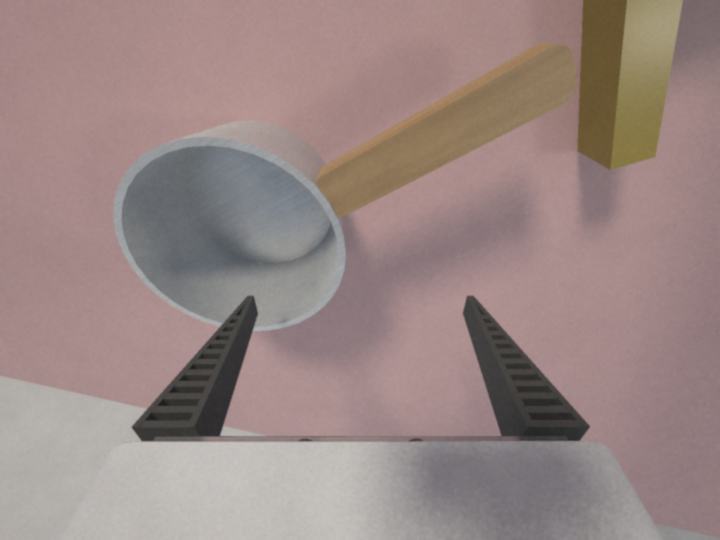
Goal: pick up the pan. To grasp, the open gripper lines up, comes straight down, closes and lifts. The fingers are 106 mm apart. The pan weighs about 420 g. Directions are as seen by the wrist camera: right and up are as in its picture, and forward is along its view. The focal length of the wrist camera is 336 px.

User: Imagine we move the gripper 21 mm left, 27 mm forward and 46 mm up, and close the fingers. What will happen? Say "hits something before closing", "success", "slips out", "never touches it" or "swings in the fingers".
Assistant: success
